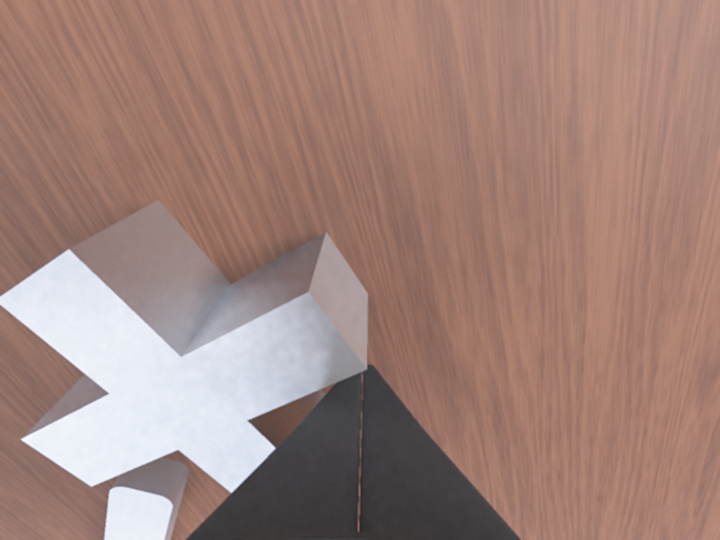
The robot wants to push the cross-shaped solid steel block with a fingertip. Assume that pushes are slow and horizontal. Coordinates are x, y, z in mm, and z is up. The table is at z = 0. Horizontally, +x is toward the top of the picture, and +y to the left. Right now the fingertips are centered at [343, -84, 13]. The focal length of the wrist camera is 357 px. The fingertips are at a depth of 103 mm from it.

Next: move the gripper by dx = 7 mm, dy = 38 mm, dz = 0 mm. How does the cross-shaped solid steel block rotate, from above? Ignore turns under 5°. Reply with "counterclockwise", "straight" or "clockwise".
straight

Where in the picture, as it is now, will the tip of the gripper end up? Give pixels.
[227, 361]

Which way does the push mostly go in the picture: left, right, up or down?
left

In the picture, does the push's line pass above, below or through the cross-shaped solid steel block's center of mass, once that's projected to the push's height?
Through it
